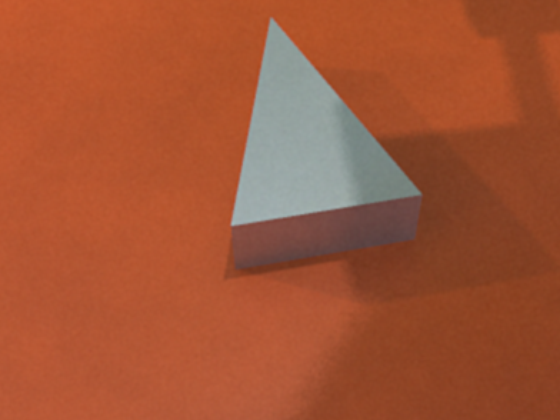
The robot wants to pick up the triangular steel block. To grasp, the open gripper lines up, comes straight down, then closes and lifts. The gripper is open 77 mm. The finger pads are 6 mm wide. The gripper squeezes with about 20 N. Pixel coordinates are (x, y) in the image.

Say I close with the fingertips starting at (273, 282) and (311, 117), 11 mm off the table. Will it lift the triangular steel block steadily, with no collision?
No.
